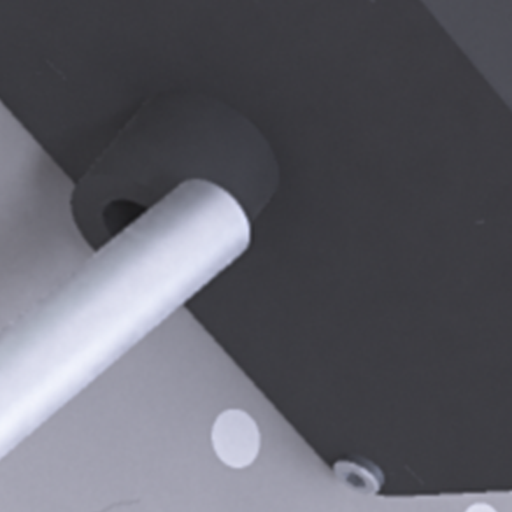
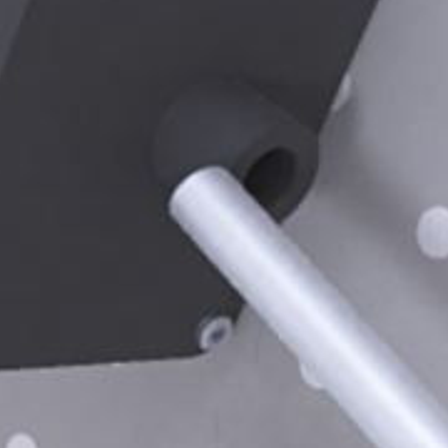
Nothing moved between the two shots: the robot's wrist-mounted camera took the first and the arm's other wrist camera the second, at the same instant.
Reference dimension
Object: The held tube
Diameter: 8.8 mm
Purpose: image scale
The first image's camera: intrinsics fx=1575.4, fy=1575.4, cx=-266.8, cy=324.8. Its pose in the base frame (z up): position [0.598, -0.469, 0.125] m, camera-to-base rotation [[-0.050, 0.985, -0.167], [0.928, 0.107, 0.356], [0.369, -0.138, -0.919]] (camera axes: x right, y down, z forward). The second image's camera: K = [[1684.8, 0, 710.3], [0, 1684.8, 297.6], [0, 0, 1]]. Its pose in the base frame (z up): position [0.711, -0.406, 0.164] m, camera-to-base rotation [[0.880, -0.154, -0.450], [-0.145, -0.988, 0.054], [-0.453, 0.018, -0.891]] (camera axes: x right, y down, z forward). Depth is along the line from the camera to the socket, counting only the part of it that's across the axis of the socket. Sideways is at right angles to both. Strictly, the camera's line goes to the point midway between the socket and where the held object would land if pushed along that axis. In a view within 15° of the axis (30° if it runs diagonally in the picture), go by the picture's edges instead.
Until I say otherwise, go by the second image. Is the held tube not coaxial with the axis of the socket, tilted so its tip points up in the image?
Yes
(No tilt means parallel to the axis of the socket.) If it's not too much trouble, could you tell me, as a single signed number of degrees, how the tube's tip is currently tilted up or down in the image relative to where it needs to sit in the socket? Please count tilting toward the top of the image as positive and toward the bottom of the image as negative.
+10°
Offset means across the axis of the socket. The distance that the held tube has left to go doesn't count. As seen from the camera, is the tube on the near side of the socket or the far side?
near
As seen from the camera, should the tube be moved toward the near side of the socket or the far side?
far
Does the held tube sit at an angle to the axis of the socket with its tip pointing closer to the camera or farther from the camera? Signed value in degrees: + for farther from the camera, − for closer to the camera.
-4
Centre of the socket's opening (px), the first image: (139,235)
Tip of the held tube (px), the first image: (211,218)
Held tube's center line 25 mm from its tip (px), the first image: (39,360)
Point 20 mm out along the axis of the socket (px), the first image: (35,365)
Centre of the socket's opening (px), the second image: (271,180)
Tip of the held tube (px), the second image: (200,194)
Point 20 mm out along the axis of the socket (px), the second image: (374,253)
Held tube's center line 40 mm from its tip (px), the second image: (394,409)
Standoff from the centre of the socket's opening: 3.1 mm
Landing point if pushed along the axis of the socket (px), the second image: (184,182)
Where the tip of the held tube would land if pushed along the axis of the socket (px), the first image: (227,197)
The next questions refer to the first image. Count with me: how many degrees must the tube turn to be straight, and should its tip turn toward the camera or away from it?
4 degrees, toward the camera.
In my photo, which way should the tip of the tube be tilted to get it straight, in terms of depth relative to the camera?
Toward the camera
